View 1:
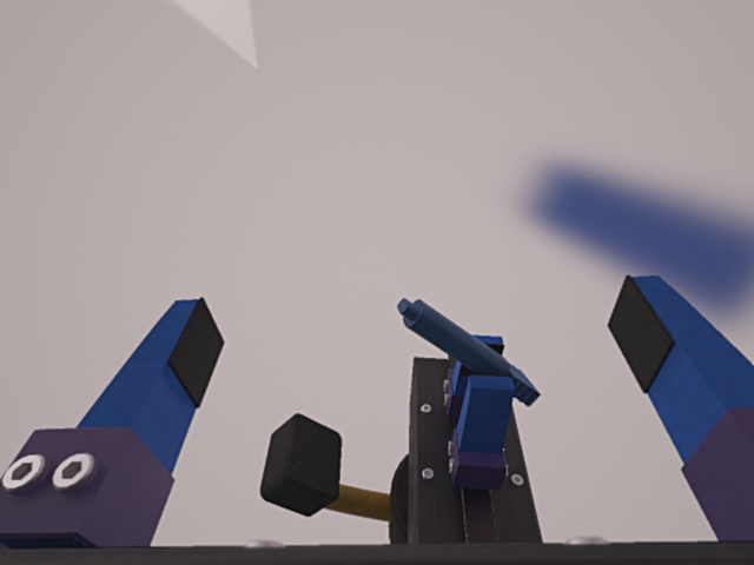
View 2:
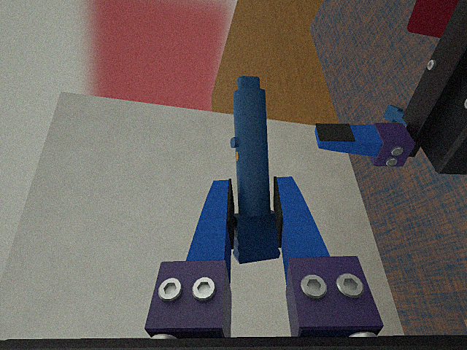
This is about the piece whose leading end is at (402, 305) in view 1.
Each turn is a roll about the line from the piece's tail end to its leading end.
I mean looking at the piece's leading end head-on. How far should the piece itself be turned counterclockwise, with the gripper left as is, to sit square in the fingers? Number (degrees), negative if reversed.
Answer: -19

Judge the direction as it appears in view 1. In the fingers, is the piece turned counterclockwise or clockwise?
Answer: counterclockwise

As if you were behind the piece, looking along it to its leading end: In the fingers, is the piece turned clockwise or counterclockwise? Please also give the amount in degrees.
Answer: clockwise, 19°
